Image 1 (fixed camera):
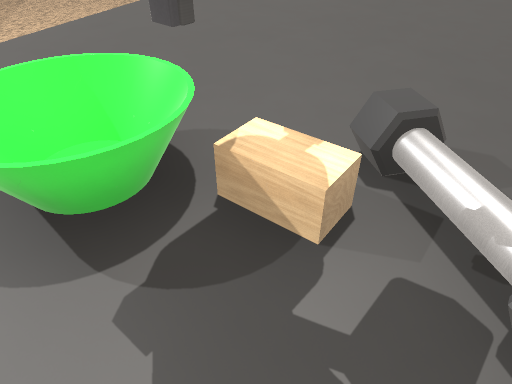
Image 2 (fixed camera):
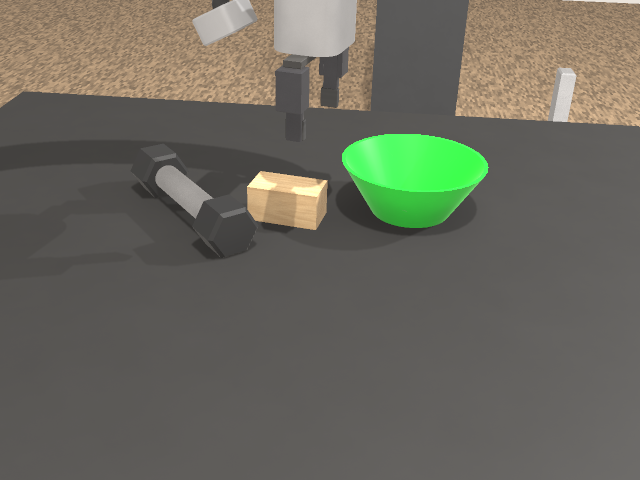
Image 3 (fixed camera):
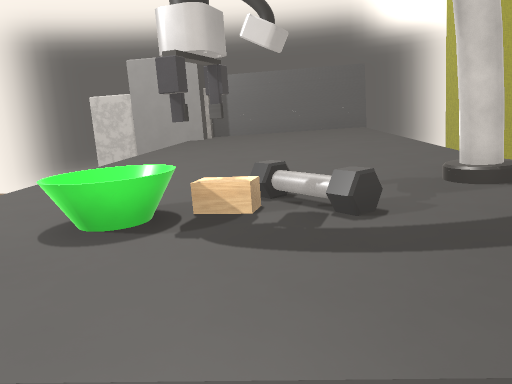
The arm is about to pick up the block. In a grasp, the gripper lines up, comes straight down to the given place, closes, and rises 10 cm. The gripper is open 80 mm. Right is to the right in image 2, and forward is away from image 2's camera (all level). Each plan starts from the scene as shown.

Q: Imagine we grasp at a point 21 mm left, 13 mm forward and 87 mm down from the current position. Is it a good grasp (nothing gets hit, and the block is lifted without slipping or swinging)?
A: Yes

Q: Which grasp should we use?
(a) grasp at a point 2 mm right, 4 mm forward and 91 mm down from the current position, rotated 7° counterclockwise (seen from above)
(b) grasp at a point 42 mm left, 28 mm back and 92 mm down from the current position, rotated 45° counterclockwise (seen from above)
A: (a)

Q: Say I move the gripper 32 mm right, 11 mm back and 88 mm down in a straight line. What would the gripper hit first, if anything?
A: The bowl

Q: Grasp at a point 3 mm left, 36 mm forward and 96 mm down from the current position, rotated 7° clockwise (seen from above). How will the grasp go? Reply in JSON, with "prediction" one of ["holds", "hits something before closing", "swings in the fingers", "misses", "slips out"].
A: {"prediction": "hits something before closing"}

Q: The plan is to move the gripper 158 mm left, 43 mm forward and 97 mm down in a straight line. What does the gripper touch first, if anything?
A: The dumbbell

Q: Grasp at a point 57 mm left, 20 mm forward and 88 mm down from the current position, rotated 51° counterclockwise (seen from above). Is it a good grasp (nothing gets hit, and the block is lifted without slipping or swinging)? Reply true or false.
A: false
